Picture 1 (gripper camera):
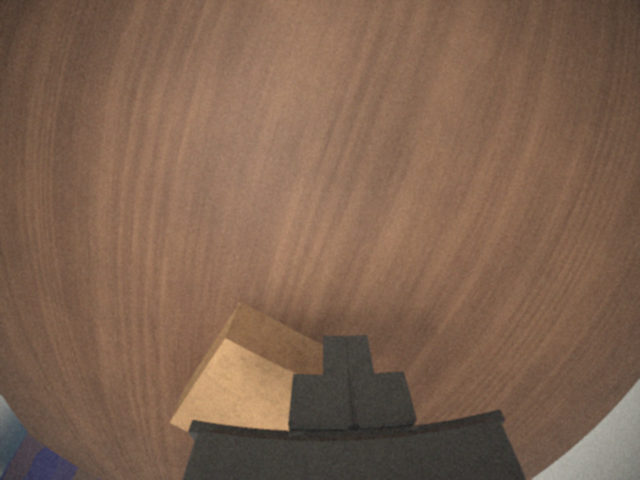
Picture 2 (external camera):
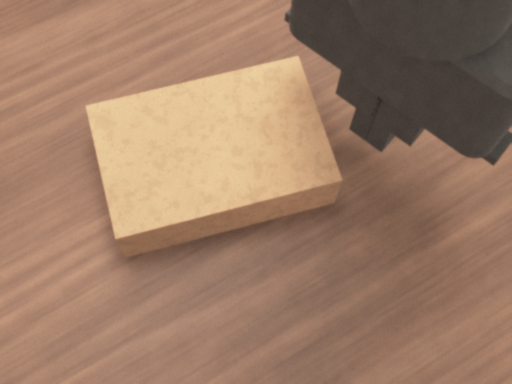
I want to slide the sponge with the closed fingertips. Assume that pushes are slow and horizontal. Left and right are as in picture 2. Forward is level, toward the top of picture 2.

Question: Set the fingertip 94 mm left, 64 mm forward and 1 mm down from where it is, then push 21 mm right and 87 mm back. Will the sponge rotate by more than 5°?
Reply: No
